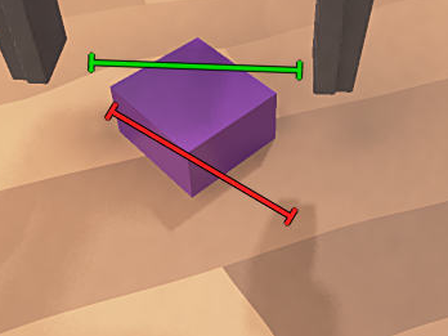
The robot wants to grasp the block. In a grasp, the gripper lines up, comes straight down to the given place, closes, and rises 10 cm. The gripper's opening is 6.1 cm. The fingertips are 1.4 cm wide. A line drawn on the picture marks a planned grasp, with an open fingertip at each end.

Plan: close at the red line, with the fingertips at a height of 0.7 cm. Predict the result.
It's held firmly, and lifts cleanly.
